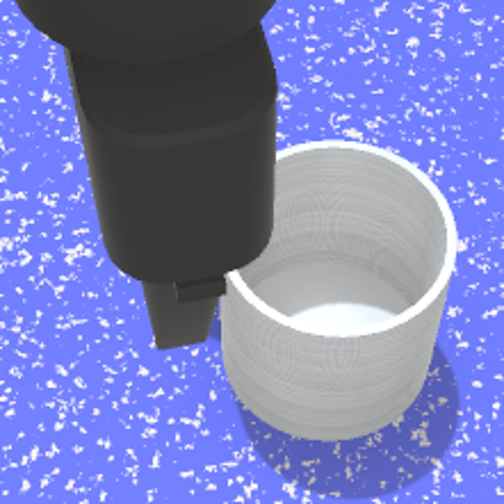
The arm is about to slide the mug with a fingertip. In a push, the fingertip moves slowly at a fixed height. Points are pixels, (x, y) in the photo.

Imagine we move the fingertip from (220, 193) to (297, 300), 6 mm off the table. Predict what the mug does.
It slides along with almost no turn.
